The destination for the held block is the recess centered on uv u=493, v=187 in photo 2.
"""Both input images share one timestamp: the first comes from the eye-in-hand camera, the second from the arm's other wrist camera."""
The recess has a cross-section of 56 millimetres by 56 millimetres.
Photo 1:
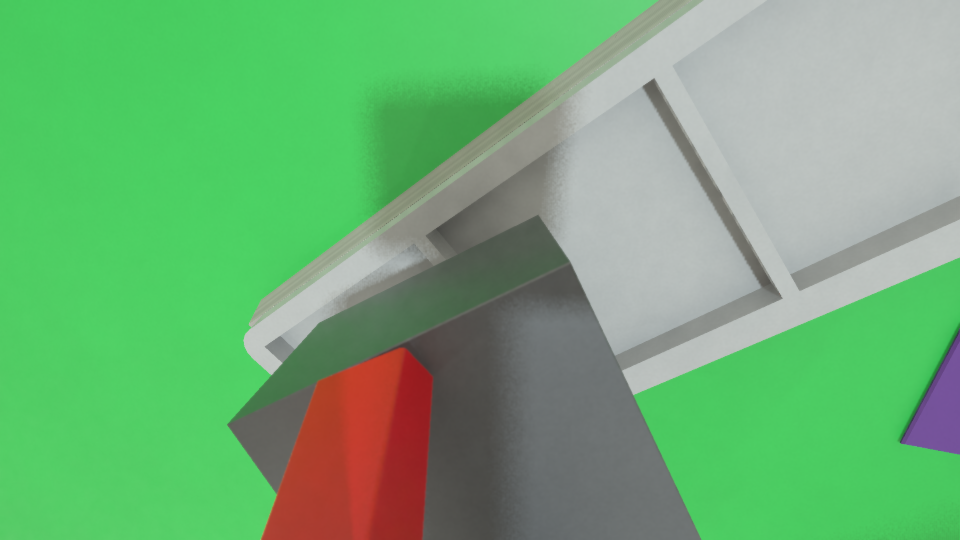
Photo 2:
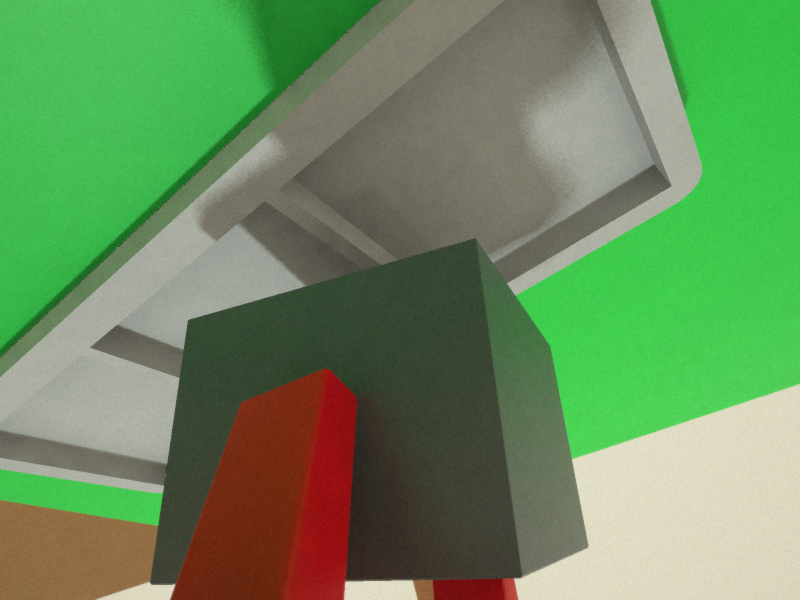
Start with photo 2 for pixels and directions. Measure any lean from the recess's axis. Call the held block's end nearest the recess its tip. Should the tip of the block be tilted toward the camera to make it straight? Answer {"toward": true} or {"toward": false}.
{"toward": false}
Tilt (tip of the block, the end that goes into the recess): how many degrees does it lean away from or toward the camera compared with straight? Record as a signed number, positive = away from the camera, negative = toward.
-12°
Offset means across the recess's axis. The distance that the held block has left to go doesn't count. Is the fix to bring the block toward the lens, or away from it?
Toward the lens, 11.3 mm.
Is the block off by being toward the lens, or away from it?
Away from the lens, 11.3 mm.
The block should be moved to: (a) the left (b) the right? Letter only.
b
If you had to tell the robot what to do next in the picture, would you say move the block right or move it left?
I'd say move it right.
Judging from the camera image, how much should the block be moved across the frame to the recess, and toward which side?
26.9 mm toward the right
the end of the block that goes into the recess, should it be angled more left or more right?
left
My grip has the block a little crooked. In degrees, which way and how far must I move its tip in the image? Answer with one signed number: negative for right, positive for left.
11°
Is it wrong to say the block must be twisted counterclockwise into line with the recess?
No
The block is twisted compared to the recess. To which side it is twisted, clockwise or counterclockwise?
Clockwise
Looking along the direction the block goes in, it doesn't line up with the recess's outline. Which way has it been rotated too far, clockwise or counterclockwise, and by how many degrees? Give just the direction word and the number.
clockwise 10
